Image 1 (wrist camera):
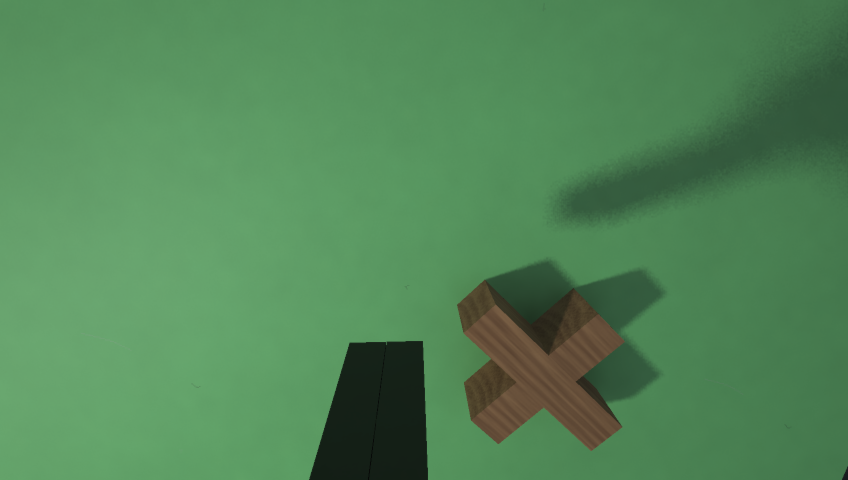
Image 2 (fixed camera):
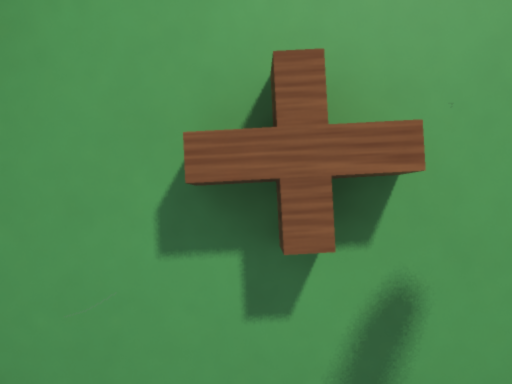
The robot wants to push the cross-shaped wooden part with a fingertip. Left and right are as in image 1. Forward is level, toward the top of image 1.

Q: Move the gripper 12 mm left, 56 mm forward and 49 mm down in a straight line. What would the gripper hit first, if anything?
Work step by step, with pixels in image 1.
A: Path of the gripper's tip: (387, 360) to (360, 160)
Height above the table: 81 mm to 32 mm
Nothing is in the way.
Answer: Nothing
